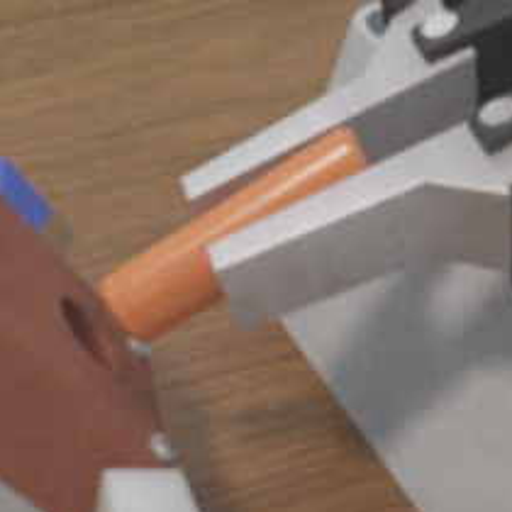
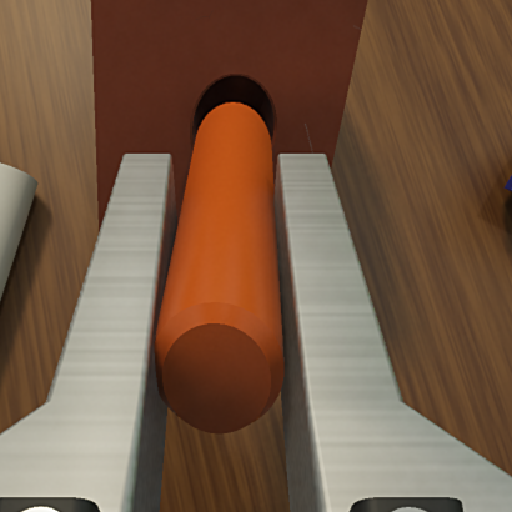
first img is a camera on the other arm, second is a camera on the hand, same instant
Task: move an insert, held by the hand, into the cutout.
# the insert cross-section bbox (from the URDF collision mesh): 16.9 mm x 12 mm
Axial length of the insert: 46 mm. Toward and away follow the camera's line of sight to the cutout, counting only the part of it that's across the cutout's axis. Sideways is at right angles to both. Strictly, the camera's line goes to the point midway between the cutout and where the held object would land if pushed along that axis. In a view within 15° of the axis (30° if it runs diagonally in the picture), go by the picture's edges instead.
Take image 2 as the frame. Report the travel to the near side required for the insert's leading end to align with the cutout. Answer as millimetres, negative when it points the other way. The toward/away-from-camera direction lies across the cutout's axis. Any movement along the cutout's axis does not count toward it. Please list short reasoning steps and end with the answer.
Image 2: tip at [233, 150], cutout at [233, 130]
Image 1: tip at [121, 314], cutout at [89, 333]
Let g be the gap along the axis, d the offset away from image 2's camera, and s the offset to the right in image 2
s ≈ 0.0 mm
In image 2 it looks 3.1 mm out along the axis: 0.39 g + 0.92 d = 3.1
In image 1 it looks 6.7 mm out along the axis: 0.95 g + 0.21 d + 0.21 s = 6.7
Solving: g = 7.0 mm, d = 0.4 mm
Answer: +0.4

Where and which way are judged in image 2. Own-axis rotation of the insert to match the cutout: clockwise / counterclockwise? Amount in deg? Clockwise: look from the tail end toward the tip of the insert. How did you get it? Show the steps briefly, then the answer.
Across its tip, its midline runs from [202, 150] to [263, 151]
Matched to the cutout, that would run from [202, 147] to [263, 154]
So it's rolled about 5° counterclockwise
Answer: Clockwise, 5°

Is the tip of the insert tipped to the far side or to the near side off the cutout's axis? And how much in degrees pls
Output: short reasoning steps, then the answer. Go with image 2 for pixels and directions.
Tip at [233, 150]
30 mm back along its center line: [224, 271]
If it were straight, that would be at [234, 265]
The difference has a component of 5.7 px to the far side
At about 7.2 px/mm, that's 5.7 / 7.2 = 0.8 mm
Its tail end leans asin(0.8 / 30) = 2° that way, so its tip points to the near side
Answer: Near side, 2°
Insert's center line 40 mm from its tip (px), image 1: [332, 187]
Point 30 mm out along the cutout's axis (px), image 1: [231, 238]
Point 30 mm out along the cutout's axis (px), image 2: [234, 228]
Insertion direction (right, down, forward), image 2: [0.01, -0.54, 0.84]
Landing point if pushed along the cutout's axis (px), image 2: [233, 133]
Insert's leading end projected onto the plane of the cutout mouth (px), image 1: [90, 335]

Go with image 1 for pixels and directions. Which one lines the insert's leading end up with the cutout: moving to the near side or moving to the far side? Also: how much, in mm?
Near side, 0.3 mm
